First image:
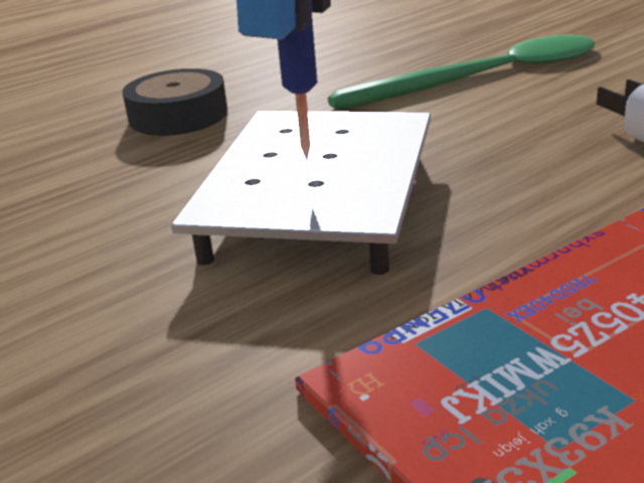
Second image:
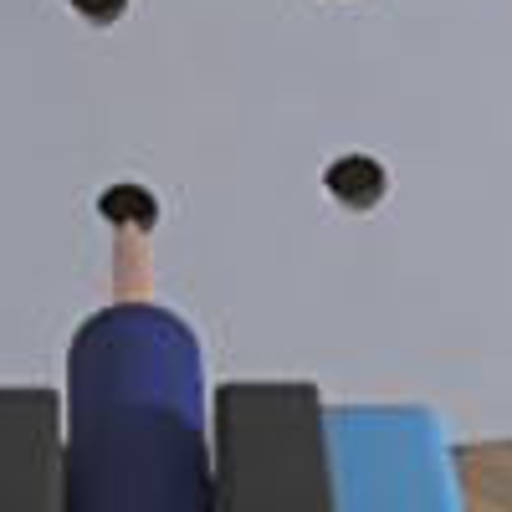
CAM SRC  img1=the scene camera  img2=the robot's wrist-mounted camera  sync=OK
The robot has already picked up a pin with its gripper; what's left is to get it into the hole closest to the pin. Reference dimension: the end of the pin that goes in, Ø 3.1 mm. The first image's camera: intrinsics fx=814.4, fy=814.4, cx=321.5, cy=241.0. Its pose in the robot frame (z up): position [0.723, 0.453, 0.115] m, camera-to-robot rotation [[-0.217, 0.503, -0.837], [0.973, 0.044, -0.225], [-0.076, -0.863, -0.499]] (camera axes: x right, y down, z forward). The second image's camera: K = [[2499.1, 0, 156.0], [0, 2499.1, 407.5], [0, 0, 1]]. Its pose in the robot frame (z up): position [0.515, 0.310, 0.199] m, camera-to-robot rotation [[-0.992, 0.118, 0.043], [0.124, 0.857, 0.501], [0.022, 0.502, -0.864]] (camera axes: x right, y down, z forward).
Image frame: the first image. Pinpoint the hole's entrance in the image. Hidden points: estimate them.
[316, 183]
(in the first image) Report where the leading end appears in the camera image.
[306, 160]
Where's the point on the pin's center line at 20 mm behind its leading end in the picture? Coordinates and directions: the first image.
[300, 92]
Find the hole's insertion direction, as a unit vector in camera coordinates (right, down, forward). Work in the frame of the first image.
[0.08, 0.86, 0.50]
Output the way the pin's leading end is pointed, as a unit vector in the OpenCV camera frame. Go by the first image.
[0.08, 0.86, 0.50]
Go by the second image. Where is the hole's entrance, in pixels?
[126, 211]
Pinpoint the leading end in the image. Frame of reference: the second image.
[130, 223]
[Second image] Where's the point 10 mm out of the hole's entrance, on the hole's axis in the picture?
[128, 266]
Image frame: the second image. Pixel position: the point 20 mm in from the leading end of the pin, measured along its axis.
[133, 344]
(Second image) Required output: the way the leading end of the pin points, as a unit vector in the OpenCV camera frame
[-0.02, -0.50, 0.86]
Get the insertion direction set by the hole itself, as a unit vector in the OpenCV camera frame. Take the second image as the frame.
[-0.02, -0.50, 0.86]
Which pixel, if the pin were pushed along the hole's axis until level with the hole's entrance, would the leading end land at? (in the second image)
[129, 186]
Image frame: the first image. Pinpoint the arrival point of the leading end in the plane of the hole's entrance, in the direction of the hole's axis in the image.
[309, 182]
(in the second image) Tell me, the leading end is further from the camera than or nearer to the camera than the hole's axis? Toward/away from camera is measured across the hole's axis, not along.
Nearer
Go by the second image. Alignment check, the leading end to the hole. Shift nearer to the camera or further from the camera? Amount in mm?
2.2 mm further
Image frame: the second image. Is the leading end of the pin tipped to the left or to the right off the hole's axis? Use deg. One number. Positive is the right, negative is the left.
0
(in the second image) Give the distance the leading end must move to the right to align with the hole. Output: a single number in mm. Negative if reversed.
-0.2
